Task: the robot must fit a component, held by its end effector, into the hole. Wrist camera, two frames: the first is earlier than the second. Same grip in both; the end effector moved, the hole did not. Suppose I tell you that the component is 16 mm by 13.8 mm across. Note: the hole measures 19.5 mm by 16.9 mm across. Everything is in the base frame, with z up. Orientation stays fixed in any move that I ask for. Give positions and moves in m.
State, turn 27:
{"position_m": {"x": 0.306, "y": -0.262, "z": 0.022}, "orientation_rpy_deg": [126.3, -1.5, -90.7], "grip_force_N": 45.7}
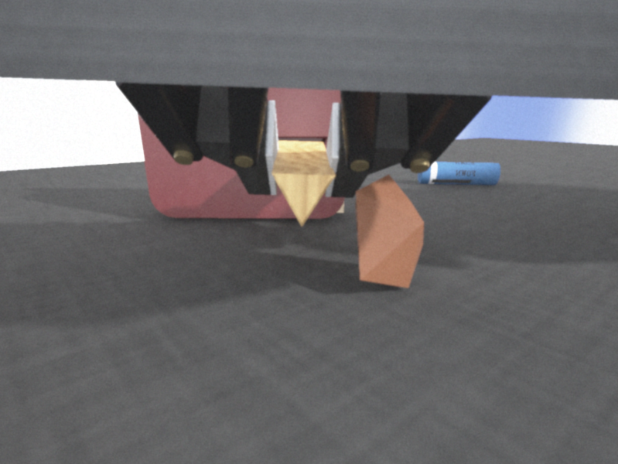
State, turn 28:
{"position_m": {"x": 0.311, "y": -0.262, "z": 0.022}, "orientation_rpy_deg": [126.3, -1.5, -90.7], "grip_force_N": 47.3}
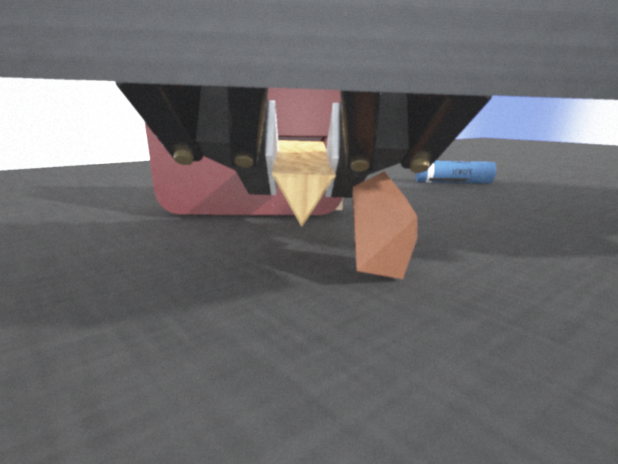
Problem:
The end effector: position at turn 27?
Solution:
{"x": 0.306, "y": -0.262, "z": 0.022}

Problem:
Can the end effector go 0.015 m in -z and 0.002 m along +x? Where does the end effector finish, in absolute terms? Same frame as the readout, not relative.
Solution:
{"x": 0.313, "y": -0.262, "z": 0.007}
